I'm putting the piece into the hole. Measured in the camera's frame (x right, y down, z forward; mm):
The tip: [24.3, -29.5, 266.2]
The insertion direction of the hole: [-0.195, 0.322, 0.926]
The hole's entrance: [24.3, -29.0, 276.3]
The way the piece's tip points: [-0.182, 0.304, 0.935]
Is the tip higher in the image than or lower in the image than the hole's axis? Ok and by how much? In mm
3 mm lower

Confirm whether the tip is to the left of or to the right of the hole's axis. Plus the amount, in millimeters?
2 mm left

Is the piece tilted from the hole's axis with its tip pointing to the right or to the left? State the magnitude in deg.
1° right

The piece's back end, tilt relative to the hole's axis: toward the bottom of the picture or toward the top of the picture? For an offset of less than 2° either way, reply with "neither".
neither
